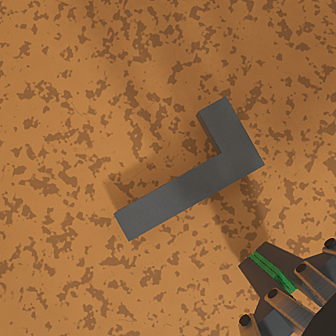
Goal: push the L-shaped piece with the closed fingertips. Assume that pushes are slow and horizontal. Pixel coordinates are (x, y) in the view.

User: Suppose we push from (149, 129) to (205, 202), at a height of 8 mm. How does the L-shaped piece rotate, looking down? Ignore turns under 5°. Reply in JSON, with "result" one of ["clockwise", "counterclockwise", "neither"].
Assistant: {"result": "counterclockwise"}
